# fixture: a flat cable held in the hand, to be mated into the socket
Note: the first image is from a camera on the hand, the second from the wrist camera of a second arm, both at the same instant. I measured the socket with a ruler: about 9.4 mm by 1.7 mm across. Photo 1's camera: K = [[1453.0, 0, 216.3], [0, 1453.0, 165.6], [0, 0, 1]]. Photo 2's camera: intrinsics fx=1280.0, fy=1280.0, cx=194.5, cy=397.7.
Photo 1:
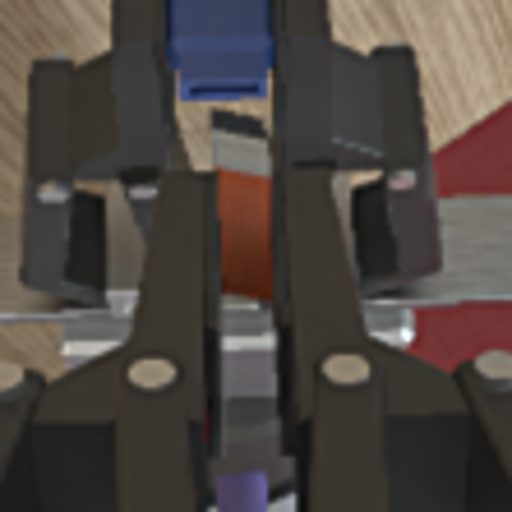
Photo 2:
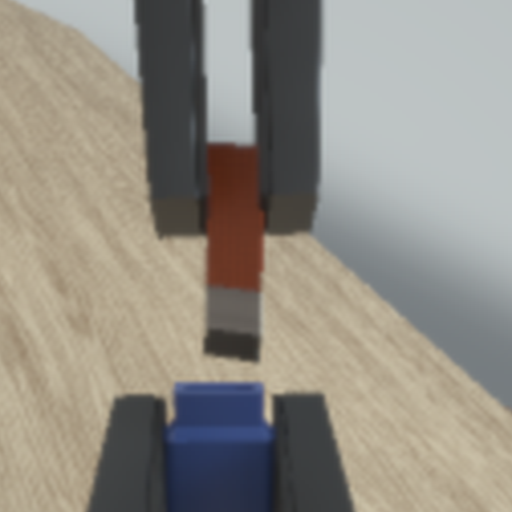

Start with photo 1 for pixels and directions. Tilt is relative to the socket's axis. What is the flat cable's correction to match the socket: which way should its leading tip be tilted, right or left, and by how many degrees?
Right, 2 degrees
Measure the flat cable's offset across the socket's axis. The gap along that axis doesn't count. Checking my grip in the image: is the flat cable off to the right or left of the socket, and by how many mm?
Right, 2 mm
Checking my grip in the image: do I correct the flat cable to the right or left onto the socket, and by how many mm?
Left, 2 mm
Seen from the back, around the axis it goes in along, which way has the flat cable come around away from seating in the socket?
Clockwise
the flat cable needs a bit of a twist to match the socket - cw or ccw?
ccw
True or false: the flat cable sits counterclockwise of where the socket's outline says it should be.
False.
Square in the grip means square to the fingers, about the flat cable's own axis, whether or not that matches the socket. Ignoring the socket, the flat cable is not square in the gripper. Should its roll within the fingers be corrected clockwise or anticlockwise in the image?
Anticlockwise
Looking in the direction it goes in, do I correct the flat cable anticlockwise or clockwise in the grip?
anticlockwise
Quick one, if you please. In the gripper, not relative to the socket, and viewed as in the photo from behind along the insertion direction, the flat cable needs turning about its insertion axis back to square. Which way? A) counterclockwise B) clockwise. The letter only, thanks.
A
